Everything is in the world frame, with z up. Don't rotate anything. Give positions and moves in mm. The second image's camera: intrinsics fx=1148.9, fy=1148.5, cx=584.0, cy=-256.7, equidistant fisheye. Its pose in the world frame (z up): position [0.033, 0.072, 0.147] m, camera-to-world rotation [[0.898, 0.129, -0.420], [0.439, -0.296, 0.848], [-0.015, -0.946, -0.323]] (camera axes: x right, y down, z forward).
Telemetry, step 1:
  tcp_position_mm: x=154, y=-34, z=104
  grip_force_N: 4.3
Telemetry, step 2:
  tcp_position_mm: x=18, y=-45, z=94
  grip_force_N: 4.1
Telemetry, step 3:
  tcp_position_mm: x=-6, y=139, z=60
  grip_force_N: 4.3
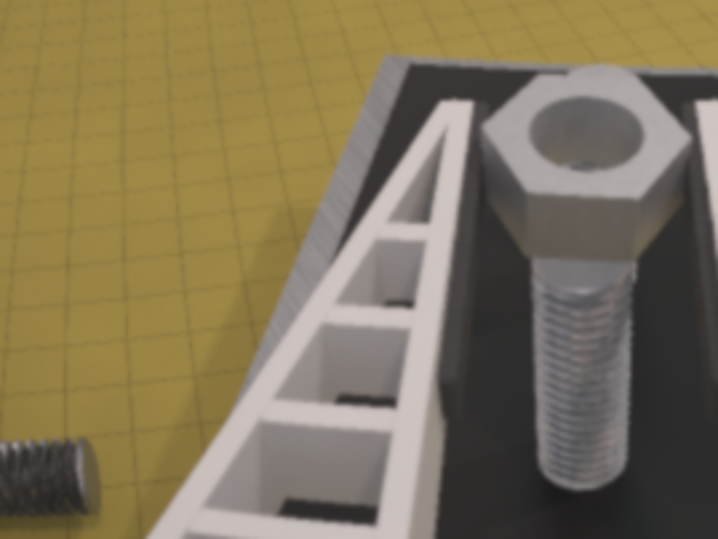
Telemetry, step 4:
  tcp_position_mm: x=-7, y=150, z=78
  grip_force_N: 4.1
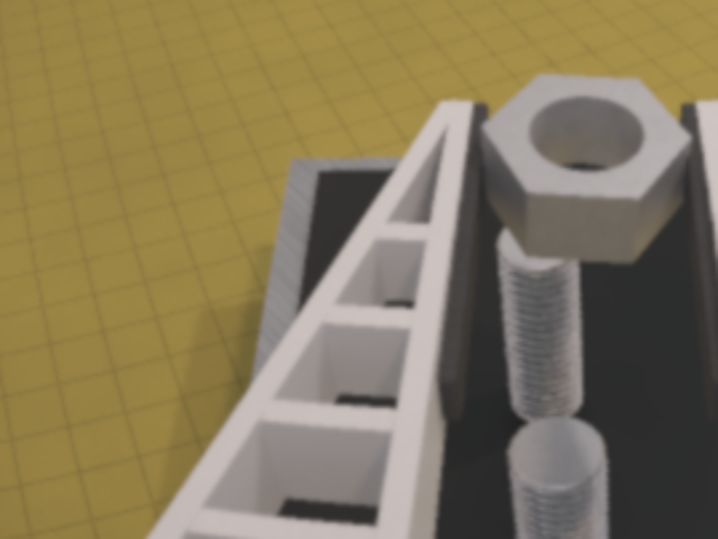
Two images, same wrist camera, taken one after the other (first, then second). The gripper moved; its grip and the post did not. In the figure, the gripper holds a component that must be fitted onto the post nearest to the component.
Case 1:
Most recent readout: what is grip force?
4.1 N
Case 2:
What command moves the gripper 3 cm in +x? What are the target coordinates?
x=23, y=150, z=78
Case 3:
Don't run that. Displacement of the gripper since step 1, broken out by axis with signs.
x=-161, y=184, z=-26
